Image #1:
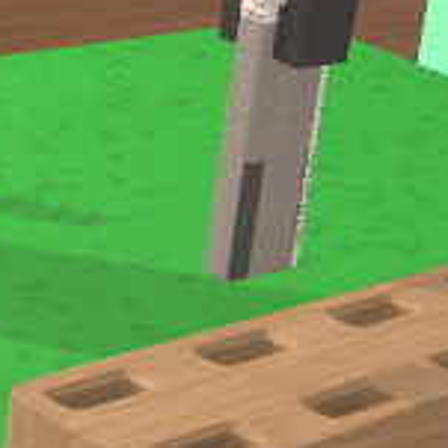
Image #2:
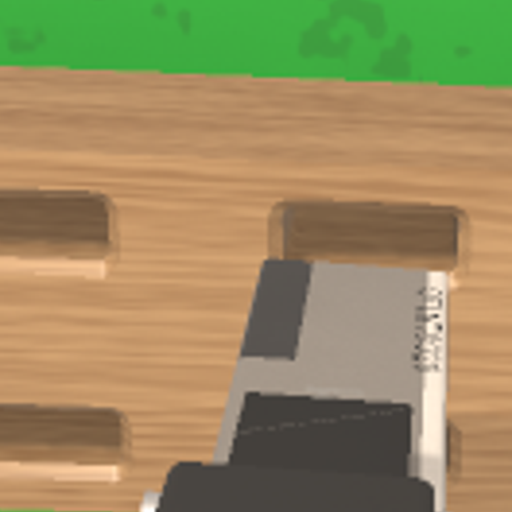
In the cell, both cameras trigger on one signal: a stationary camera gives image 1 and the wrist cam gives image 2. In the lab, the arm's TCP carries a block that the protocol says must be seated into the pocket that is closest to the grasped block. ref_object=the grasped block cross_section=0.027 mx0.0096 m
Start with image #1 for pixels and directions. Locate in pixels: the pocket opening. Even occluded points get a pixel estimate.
(245, 347)
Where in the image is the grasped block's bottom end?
(250, 270)
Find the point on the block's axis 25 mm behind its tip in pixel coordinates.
(263, 181)
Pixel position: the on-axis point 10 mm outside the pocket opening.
(251, 312)
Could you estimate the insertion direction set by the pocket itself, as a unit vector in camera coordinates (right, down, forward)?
[-0.17, 0.91, 0.38]
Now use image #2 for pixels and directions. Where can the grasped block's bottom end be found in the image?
(354, 292)
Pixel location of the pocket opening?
(369, 245)
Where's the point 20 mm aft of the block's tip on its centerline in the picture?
(346, 352)
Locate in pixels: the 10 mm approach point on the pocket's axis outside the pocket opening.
(366, 270)
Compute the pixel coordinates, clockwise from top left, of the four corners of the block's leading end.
(268, 261), (442, 275), (438, 323), (267, 310)
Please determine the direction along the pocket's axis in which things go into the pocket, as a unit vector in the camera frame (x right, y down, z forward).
[-0.01, -0.50, 0.87]
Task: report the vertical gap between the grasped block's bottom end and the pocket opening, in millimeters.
21.8
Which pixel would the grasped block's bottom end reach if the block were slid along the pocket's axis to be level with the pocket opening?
(361, 236)
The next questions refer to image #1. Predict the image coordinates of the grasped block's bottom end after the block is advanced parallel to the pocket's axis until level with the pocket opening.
(238, 346)
